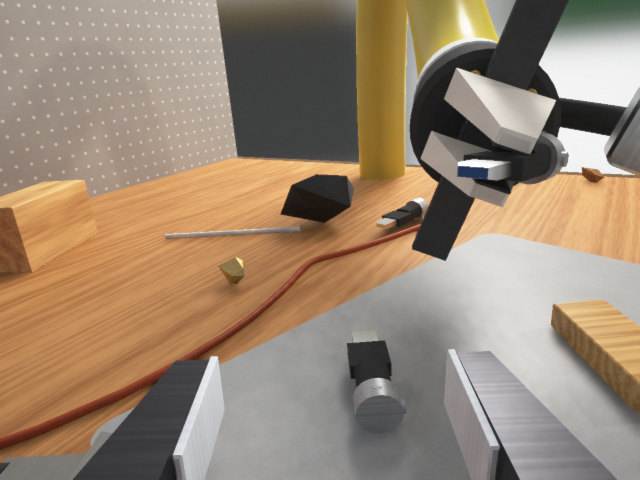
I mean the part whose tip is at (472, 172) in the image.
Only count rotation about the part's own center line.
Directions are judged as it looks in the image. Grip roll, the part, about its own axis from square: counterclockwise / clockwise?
Counterclockwise

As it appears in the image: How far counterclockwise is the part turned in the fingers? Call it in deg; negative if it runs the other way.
20.6

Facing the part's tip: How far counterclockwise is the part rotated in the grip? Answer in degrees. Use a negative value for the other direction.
20.6

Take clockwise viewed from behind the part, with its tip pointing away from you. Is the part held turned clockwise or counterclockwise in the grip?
Clockwise
